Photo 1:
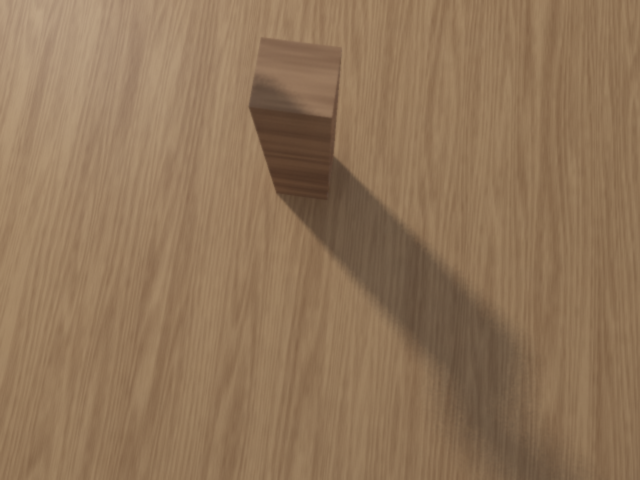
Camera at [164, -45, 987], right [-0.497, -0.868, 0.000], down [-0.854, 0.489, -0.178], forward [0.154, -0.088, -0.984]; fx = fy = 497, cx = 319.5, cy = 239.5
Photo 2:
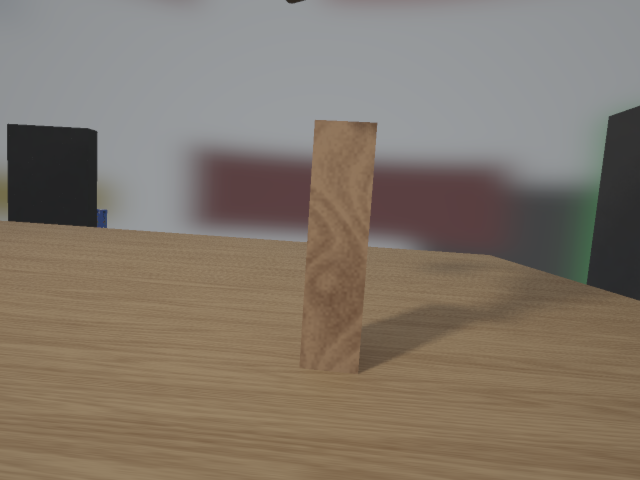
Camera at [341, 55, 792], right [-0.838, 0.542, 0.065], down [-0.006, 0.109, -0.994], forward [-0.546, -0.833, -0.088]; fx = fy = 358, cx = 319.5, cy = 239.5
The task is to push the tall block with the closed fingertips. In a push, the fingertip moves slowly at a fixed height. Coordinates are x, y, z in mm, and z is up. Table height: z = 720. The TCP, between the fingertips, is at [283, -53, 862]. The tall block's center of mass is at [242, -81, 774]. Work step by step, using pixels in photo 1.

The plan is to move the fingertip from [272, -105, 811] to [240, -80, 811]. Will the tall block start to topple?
Center of mass: [301, 137]
Path: [313, 8] to [298, 105]
The push is 91 mm up, and the edge of the base is 13 mm past the center of mass.
Tipping takes table friction over about 0.1, and most tables have more.
Answer: Yes
